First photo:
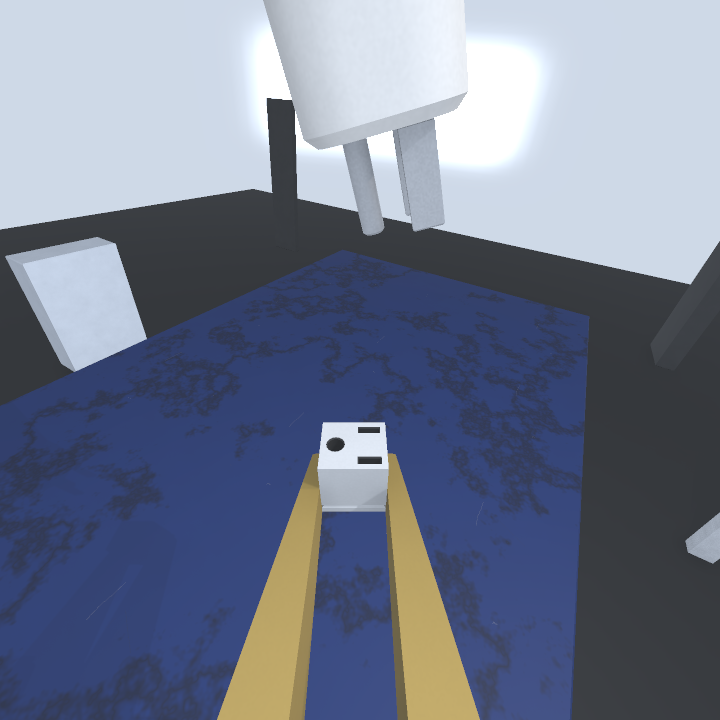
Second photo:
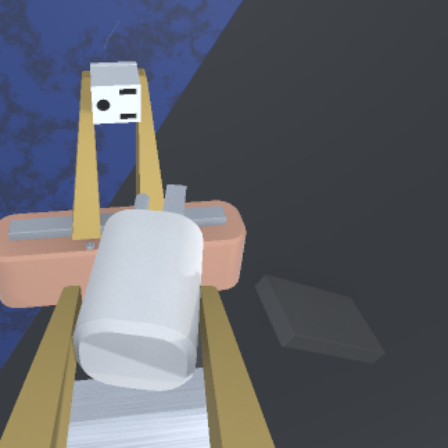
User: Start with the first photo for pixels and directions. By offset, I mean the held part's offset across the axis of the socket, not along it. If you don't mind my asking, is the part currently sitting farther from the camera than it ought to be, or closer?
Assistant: farther

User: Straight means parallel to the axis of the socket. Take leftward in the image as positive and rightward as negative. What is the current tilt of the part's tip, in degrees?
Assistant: -14°

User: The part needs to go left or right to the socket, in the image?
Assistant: Left

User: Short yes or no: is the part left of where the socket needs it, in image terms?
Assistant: No
